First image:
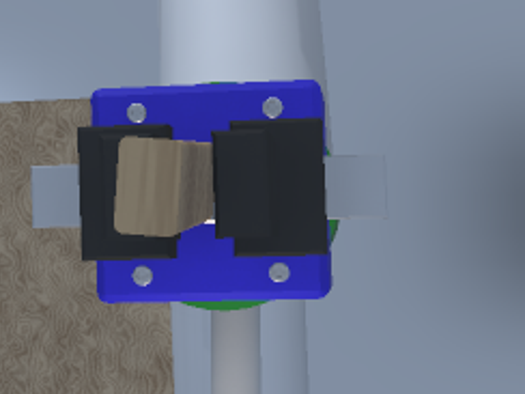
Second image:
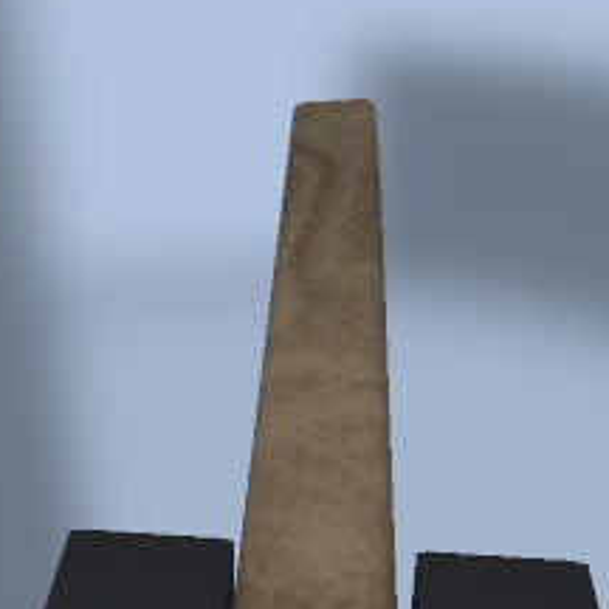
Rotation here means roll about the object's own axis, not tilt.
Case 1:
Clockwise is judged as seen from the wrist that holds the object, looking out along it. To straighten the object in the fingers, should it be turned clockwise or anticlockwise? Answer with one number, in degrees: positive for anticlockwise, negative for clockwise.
-6
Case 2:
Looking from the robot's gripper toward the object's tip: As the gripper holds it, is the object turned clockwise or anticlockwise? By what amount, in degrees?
Anticlockwise, 6 deg
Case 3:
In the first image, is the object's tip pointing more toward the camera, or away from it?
Toward
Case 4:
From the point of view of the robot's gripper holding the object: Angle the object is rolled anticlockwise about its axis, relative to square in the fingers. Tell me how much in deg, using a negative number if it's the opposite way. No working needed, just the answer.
6
